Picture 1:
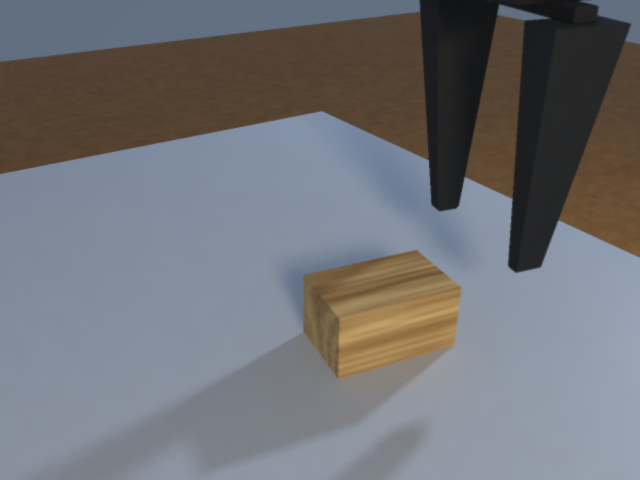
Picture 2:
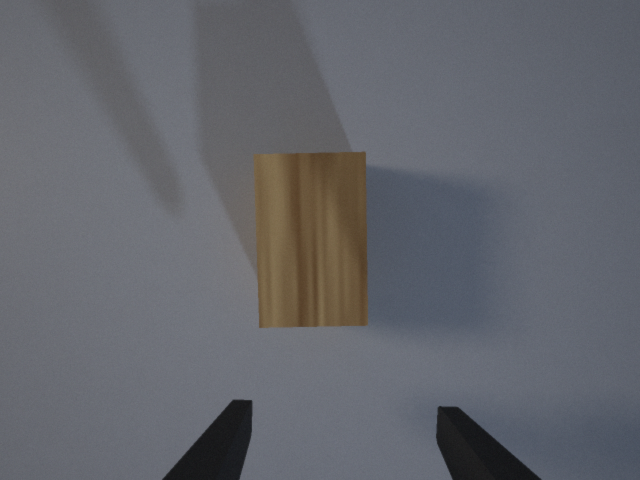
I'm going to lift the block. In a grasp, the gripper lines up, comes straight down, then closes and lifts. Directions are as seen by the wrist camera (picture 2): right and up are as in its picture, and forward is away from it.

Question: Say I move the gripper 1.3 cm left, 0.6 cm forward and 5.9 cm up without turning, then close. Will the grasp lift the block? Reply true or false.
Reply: true
